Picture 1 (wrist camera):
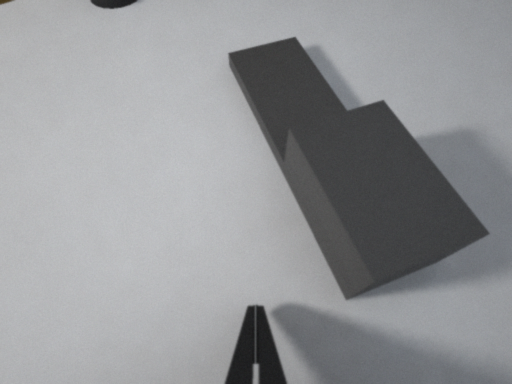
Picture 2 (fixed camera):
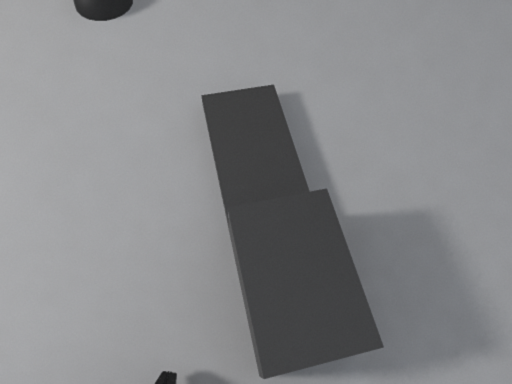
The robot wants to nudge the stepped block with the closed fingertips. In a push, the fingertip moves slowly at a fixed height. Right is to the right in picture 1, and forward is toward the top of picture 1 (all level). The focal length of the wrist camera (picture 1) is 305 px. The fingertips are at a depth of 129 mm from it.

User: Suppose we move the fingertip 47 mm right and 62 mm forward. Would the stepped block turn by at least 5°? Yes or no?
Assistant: Yes
